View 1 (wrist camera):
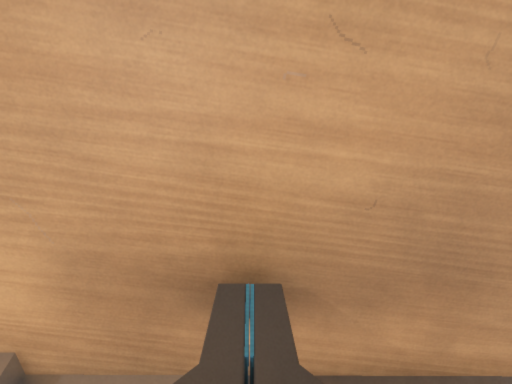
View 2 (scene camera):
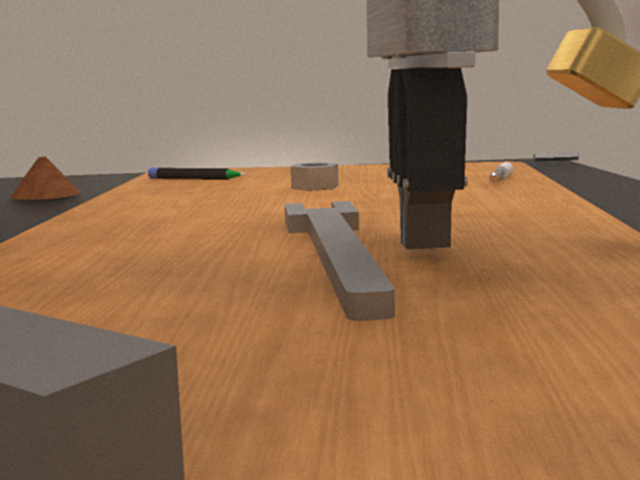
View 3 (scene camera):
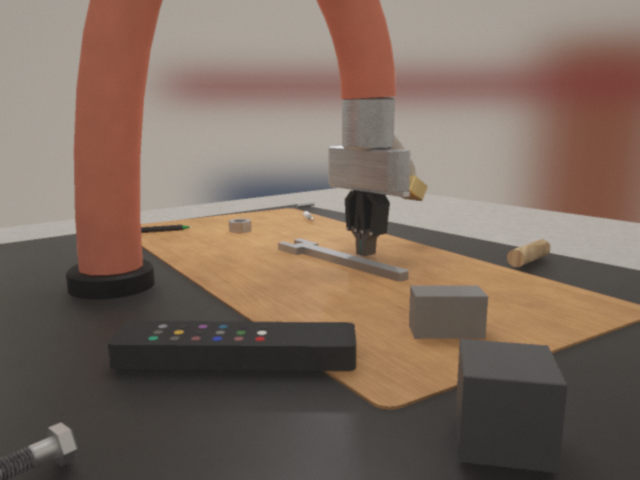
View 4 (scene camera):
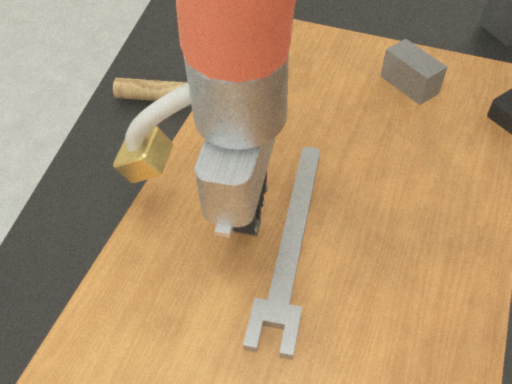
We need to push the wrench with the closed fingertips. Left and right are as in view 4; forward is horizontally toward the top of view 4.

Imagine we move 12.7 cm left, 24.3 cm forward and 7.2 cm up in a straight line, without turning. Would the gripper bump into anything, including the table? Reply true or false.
false
